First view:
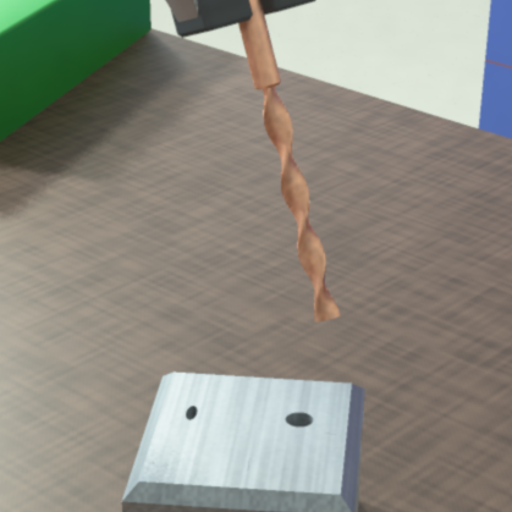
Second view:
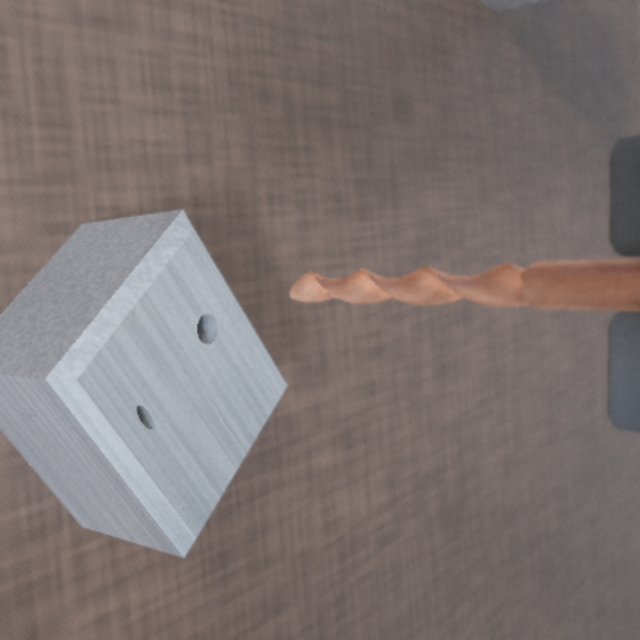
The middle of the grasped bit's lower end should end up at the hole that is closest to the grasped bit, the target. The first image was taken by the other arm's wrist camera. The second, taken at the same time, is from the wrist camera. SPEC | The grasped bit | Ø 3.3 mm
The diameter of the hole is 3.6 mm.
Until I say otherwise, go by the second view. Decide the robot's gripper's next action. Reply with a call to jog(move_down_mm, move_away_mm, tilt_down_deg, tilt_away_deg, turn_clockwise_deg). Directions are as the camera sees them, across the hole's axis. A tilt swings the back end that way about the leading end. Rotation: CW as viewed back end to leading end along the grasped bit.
jog(4.6, 0.1, -2, 21, 0)
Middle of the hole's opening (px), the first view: [299, 419]
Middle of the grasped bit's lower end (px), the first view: [327, 318]
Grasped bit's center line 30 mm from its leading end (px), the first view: [267, 81]
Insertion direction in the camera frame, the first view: [-0.03, 0.84, 0.54]
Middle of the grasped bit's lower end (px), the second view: [300, 286]
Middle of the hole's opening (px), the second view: [207, 329]
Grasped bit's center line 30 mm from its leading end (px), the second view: [544, 285]
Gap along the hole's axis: 13.1 mm
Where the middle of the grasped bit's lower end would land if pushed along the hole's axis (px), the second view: [206, 290]
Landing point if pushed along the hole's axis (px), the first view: [324, 407]
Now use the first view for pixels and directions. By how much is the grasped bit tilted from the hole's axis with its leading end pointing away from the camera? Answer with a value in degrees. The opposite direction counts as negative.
-14
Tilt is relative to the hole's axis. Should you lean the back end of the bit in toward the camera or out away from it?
toward
